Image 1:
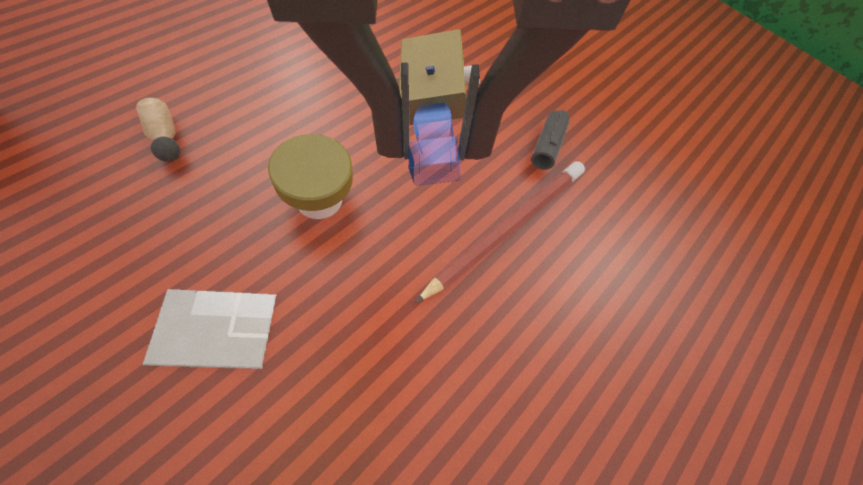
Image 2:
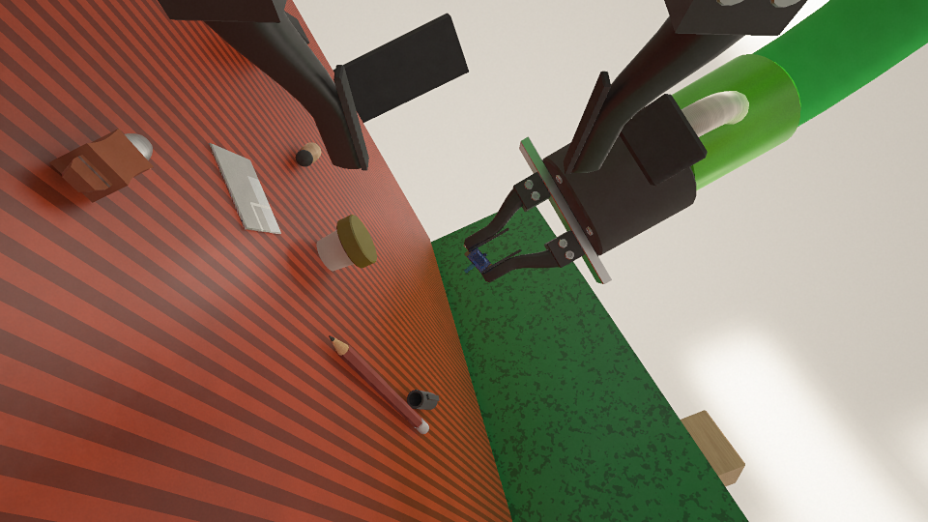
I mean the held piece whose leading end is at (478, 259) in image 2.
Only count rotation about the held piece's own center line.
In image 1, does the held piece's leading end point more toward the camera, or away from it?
Toward

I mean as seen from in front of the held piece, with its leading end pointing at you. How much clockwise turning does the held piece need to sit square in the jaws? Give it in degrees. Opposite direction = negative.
+12

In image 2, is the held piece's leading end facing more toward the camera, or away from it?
Toward

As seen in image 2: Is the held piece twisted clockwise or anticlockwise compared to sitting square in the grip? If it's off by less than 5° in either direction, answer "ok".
Anticlockwise
